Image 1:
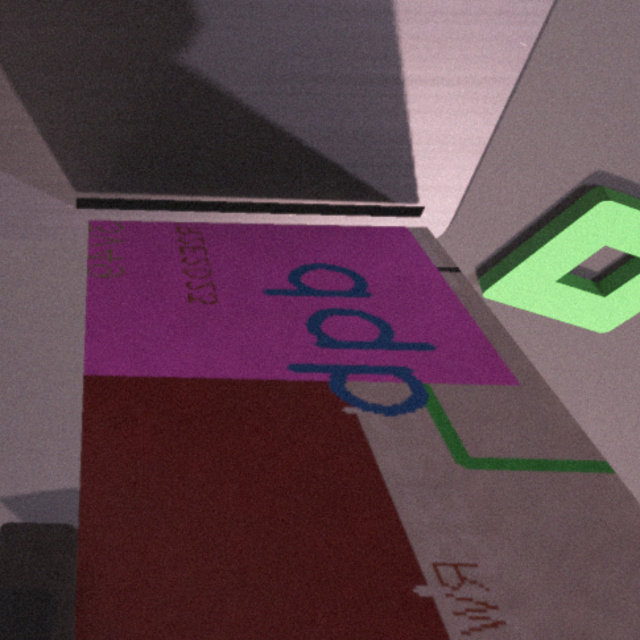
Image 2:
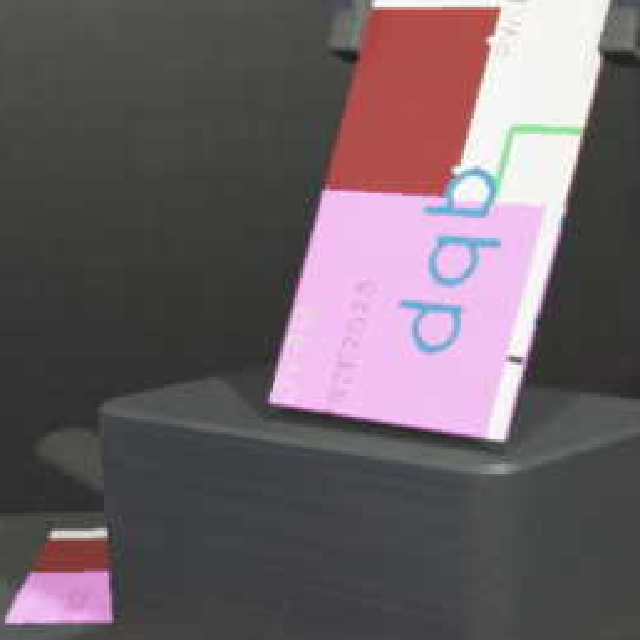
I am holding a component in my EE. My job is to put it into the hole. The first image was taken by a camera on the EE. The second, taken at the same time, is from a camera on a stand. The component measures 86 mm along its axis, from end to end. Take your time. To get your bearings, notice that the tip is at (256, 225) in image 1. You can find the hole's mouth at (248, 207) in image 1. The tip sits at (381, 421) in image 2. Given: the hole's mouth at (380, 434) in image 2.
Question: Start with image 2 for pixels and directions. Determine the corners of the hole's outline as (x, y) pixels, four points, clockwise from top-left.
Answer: (261, 418), (271, 416), (510, 452), (501, 455)

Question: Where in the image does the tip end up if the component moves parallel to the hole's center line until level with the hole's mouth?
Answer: (381, 436)

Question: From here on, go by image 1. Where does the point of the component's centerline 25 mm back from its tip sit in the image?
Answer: (286, 308)

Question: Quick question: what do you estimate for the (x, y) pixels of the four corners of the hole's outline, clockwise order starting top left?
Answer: (75, 197), (425, 206), (420, 217), (76, 208)

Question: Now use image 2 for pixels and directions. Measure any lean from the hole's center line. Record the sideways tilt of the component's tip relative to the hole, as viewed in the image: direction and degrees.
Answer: Left, 15.4°

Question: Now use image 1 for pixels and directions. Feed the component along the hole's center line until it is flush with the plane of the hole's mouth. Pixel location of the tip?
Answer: (254, 212)

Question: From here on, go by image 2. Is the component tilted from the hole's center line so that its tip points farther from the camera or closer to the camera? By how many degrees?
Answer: 18.5° closer

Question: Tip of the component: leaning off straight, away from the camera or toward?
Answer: Toward

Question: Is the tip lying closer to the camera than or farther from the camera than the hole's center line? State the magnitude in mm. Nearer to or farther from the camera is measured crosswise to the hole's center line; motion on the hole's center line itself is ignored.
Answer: 1.6 mm closer

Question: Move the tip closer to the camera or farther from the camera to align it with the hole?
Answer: Farther

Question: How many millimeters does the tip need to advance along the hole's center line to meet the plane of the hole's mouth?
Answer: 2.8 mm

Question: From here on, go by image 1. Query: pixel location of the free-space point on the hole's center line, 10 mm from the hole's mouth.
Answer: (254, 256)

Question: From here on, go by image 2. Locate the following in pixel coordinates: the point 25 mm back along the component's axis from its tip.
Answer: (416, 287)

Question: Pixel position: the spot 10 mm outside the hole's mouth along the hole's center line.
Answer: (379, 380)
